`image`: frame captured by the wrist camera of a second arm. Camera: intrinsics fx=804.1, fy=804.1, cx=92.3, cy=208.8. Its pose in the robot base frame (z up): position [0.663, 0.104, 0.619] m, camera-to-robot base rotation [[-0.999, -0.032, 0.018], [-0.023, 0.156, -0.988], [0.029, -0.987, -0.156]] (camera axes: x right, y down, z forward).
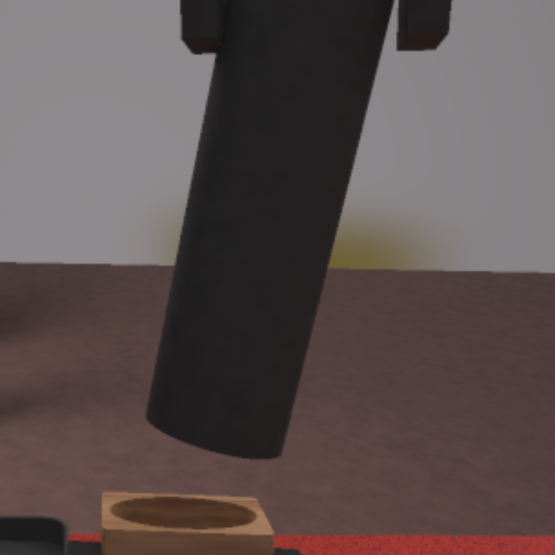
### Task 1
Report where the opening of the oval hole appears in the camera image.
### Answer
[183, 512]
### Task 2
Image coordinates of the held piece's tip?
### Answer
[212, 432]
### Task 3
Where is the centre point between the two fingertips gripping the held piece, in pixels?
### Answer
[309, 44]
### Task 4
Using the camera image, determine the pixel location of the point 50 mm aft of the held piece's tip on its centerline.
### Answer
[273, 158]
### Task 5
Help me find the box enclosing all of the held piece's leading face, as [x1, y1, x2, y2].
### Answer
[145, 407, 281, 459]
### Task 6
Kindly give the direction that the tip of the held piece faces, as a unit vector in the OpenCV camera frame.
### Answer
[-0.16, 0.95, 0.26]
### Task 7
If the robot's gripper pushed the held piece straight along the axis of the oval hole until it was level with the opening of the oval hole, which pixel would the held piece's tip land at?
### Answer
[209, 511]
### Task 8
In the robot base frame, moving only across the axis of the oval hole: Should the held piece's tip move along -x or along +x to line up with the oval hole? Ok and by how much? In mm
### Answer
+x, 4.8 mm
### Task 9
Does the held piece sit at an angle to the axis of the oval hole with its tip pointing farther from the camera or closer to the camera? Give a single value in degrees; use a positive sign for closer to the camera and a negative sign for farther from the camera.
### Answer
-13.2
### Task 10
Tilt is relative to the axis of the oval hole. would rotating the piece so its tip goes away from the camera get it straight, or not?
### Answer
no
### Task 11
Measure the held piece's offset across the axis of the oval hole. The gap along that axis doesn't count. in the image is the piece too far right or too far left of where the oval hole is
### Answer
too far right
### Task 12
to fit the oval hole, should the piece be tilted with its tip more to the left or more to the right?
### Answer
right
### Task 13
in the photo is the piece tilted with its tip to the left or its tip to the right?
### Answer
left
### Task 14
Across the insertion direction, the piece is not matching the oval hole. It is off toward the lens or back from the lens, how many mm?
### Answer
Back from the lens, 1.6 mm.
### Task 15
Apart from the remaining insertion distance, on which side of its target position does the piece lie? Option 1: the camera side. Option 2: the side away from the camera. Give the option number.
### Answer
2
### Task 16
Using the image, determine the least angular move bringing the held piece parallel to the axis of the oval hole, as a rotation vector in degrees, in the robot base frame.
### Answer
[14, 8, 1]
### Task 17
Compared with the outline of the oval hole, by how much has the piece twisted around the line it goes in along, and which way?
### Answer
Clockwise, 14.4°.
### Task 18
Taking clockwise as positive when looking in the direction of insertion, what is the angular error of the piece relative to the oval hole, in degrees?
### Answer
14.4°
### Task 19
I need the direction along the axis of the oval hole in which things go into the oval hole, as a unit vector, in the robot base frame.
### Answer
[0.00, 0.14, -0.99]
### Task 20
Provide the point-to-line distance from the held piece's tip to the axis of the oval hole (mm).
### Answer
4.9 mm
